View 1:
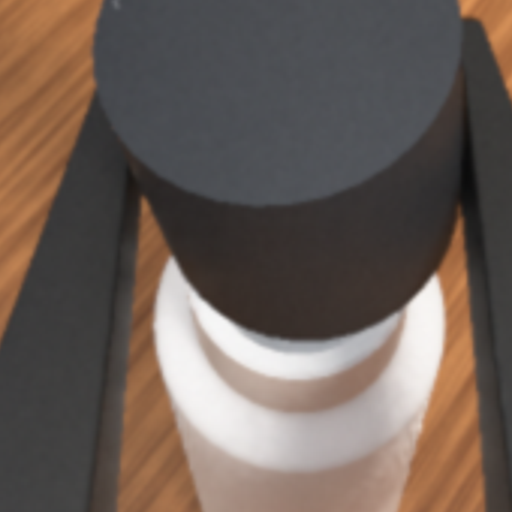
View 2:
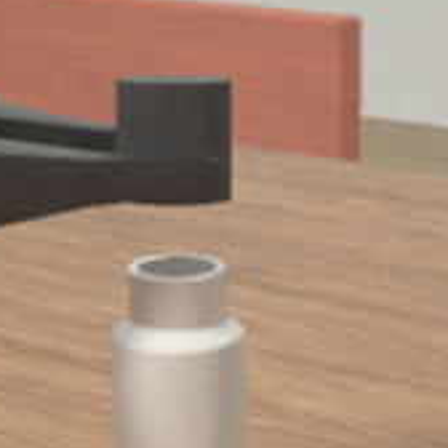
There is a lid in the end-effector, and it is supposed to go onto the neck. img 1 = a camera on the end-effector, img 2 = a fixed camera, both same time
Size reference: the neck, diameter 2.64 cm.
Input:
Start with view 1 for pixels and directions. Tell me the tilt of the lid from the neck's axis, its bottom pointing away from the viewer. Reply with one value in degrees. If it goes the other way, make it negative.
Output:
0
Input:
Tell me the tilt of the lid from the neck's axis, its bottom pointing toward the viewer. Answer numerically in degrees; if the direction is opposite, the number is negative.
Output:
0
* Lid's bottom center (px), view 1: [310, 187]
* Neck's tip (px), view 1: [299, 255]
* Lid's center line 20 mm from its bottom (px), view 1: [290, 93]
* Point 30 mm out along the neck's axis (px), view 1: [299, 138]
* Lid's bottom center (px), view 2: [175, 198]
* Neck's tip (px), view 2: [176, 266]
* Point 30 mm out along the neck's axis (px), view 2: [174, 156]
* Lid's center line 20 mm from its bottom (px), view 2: [174, 123]
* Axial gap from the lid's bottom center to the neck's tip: 0.0188 m
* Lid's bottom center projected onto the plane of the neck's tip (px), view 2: [176, 267]
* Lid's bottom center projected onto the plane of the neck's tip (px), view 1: [309, 256]
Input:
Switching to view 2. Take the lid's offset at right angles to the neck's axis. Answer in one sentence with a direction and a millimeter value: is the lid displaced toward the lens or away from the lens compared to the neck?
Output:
It is displaced 1.1 mm toward the lens.
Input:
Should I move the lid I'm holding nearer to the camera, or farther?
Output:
I should move it farther.
